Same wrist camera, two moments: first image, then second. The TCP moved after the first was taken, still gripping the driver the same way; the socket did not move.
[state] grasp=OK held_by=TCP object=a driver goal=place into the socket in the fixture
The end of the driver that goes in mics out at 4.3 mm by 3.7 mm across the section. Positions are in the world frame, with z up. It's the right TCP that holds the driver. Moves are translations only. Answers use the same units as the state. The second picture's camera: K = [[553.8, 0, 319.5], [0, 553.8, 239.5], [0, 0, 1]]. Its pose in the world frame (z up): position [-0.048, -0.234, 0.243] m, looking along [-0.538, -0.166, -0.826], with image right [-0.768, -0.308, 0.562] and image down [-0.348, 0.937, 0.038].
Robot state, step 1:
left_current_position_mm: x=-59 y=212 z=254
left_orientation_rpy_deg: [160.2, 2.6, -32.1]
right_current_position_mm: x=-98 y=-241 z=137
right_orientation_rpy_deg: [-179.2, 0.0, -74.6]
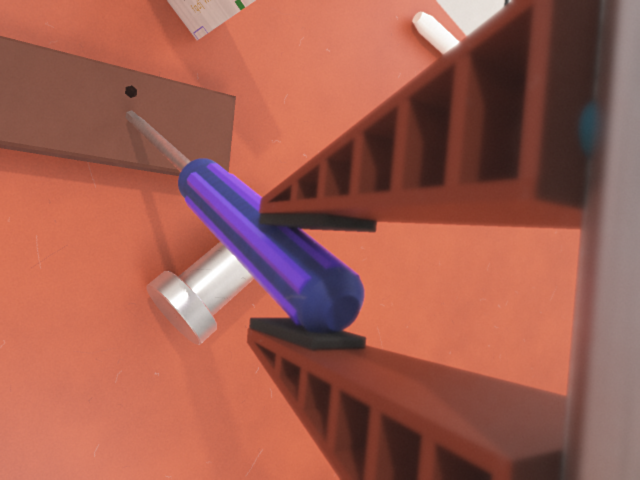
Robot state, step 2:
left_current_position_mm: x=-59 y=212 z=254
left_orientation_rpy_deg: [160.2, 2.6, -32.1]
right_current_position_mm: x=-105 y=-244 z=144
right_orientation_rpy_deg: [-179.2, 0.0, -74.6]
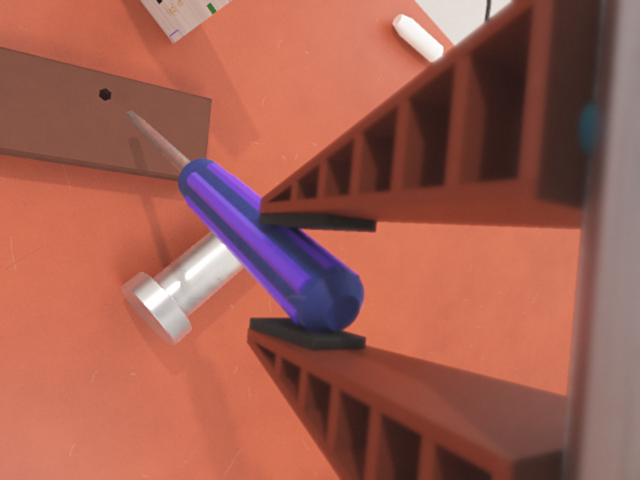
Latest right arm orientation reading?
[-179.2, 0.0, -74.6]
